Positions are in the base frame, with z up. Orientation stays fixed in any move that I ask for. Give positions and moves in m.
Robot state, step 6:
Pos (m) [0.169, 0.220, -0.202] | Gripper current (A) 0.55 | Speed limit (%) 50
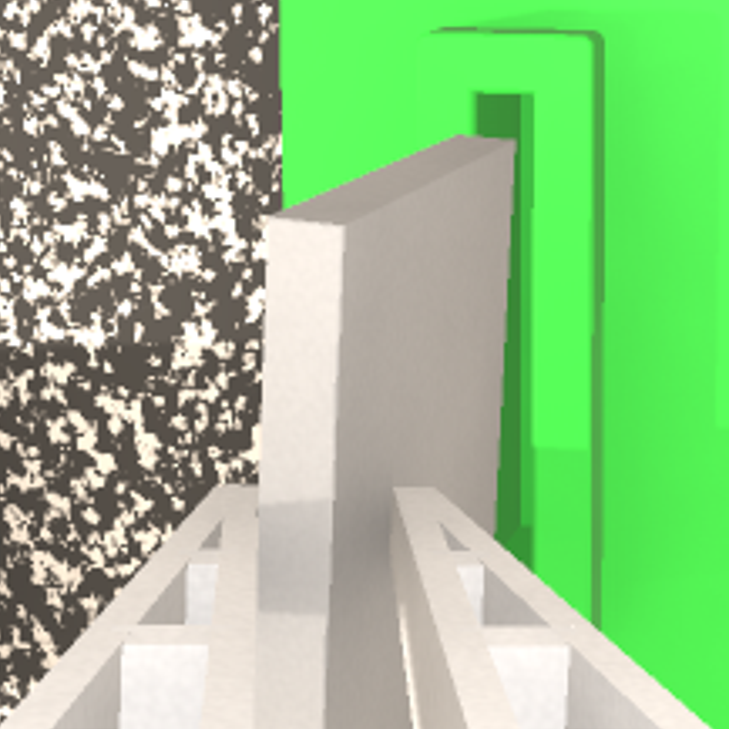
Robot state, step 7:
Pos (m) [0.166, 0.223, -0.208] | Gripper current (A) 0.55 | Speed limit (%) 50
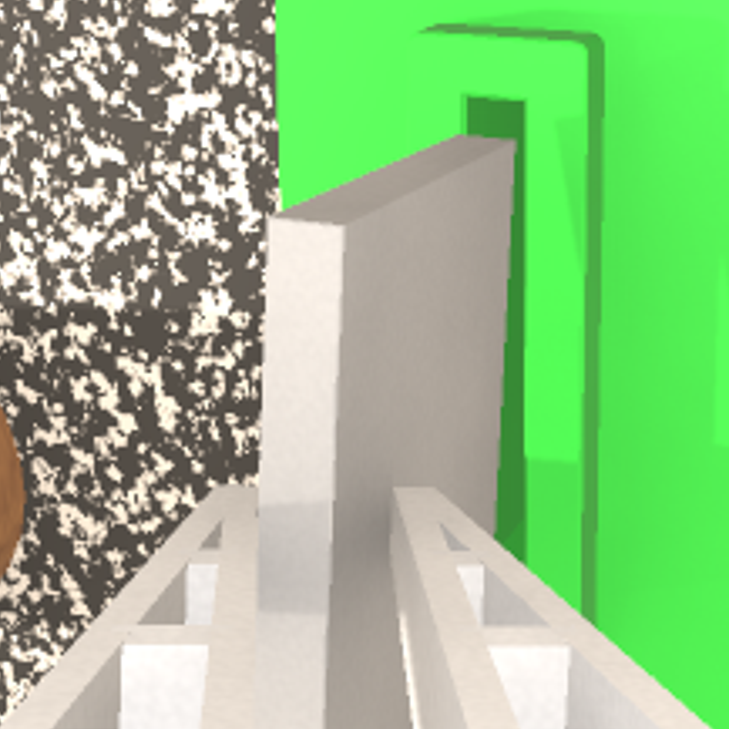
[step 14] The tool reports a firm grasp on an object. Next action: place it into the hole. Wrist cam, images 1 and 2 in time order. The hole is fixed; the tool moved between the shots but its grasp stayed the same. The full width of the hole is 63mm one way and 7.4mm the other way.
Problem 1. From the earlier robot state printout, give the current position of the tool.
[0.166, 0.223, -0.208]
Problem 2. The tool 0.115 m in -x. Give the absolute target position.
[0.051, 0.223, -0.208]
